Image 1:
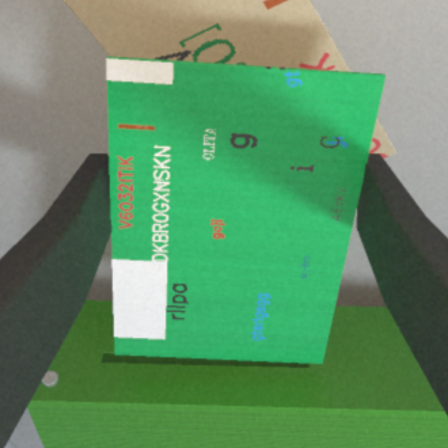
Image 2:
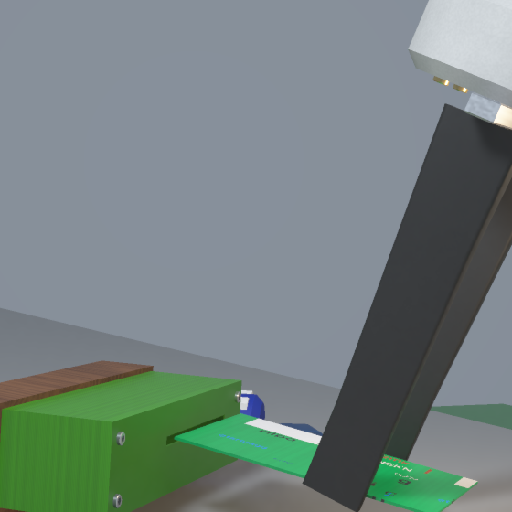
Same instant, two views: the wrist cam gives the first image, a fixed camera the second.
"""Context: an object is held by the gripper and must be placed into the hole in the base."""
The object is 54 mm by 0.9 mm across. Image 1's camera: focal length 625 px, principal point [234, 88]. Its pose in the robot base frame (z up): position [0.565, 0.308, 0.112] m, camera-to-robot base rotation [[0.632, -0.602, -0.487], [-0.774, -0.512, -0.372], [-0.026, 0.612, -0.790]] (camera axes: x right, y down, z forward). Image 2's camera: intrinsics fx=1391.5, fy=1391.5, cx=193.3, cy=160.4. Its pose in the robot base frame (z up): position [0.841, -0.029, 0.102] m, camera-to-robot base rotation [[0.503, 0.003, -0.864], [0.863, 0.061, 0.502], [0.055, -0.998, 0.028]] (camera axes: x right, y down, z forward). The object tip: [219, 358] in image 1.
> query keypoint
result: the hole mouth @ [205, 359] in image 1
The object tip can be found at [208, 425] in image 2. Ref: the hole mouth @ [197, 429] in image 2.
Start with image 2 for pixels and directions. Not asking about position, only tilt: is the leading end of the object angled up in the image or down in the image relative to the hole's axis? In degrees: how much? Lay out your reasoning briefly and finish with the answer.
Leading end at [208, 425]
50 mm back along its center line: [348, 466]
If it were straight, that would be at [354, 442]
The difference has a component of 24.7 px down in the image
At about 3.17 px/mm, that's 24.7 / 3.17 = 7.8 mm
Its rear end leans asin(7.8 / 50) = 9° that way, so its leading end points up in the image
=> 9° up
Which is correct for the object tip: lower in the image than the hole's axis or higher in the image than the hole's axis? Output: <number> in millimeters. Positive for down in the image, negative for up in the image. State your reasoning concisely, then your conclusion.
Leading end at [208, 425], hole at [197, 429]
Gap along the axis ≈ 5.5 mm
Pushed straight in, it lands at [193, 423]
Its miss has a component of 5.7 px up in the image
Scale that way ≈ 3.01 px/mm
Offset = 5.7 / 3.01 = 1.9 mm
=> -1.9
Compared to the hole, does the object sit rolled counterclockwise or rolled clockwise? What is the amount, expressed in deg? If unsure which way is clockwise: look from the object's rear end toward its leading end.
1° counterclockwise
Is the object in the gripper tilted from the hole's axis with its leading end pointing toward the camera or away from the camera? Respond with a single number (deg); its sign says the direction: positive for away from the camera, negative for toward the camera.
3
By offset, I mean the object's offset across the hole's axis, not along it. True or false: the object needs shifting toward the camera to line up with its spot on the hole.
False
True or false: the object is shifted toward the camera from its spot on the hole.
True
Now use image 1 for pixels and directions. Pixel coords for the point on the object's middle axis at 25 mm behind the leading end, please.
[225, 290]
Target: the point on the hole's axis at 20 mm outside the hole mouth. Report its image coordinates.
[203, 317]
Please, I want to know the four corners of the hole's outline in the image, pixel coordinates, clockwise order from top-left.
[103, 352], [308, 357], [309, 366], [101, 361]
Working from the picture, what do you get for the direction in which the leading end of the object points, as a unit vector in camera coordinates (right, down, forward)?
[-0.07, 0.87, 0.49]
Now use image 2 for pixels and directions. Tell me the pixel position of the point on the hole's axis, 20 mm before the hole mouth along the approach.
[253, 436]
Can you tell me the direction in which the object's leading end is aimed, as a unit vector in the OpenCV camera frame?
[-0.89, -0.18, 0.42]
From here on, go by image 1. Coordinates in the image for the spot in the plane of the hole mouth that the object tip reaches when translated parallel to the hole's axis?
[219, 369]
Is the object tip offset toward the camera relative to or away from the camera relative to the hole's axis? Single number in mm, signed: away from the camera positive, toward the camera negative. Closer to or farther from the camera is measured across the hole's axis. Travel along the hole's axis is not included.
-3.0
